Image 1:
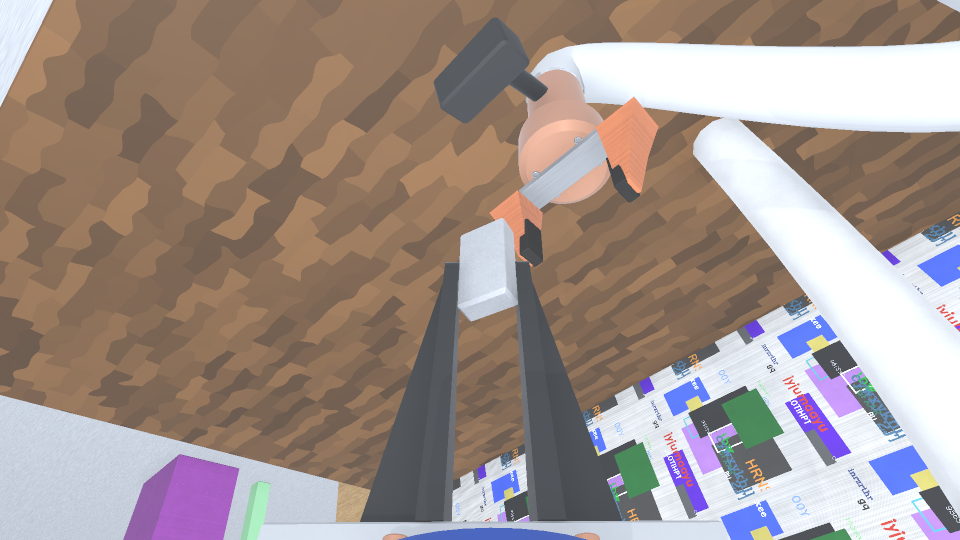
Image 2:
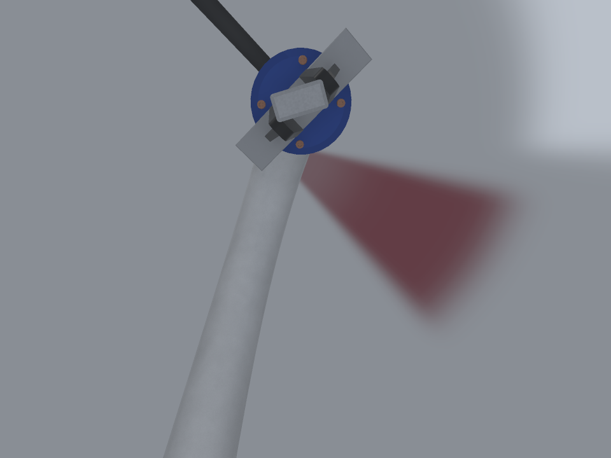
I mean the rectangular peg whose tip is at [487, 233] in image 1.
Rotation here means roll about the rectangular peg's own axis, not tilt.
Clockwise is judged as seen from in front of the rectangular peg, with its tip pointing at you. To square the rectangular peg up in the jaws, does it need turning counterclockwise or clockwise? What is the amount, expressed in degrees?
counterclockwise, 28°
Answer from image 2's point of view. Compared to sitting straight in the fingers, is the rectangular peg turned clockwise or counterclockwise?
clockwise
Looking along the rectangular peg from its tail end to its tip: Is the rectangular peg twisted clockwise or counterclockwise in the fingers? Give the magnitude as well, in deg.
counterclockwise, 28°
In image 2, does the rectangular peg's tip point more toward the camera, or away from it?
toward
